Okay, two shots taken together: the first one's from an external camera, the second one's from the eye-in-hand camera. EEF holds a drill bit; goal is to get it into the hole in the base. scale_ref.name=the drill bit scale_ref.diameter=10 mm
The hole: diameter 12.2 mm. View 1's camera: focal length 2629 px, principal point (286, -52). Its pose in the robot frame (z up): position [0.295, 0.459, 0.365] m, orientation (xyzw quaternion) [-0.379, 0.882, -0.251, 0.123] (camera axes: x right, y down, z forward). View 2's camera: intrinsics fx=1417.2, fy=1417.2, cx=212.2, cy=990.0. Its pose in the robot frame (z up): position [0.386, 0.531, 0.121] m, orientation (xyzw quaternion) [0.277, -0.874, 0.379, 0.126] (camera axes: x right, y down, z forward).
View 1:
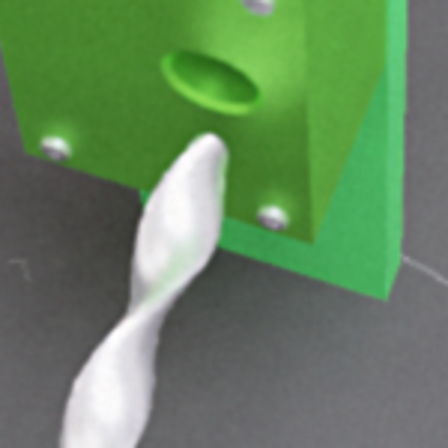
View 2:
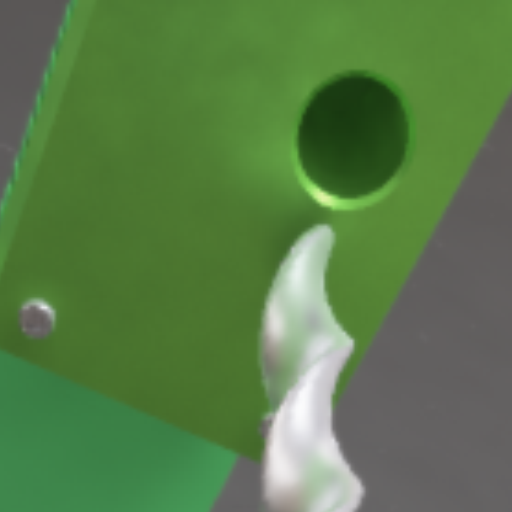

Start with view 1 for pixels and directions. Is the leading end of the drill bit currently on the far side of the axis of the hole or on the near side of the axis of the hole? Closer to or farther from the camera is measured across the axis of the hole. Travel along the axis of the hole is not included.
far side

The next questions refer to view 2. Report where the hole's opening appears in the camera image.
(353, 142)

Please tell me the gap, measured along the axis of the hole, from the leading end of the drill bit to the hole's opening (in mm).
3.0 mm

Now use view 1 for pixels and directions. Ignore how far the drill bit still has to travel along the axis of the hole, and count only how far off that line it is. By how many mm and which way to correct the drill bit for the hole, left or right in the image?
3.3 mm left

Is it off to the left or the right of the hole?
right

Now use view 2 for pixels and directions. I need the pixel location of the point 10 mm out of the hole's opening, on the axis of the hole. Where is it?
(361, 177)

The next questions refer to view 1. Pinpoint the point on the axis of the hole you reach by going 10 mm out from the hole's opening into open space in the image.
(183, 148)

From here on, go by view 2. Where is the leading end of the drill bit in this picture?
(303, 264)

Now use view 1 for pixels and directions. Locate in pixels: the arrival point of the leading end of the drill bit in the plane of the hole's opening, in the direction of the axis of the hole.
(219, 130)

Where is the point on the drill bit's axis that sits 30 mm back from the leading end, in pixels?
(127, 361)

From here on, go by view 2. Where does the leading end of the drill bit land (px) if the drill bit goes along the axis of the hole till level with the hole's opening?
(301, 252)

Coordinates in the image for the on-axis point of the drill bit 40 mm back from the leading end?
(310, 478)

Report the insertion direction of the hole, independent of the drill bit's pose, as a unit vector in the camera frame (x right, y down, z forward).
[-0.02, -0.76, 0.65]

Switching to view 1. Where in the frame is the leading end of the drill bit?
(211, 150)

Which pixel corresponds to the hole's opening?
(212, 82)

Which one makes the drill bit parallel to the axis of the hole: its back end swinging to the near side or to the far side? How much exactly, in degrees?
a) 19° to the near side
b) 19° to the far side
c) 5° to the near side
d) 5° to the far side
c

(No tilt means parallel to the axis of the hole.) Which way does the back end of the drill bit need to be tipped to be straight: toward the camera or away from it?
The back end needs to be tipped toward the camera.
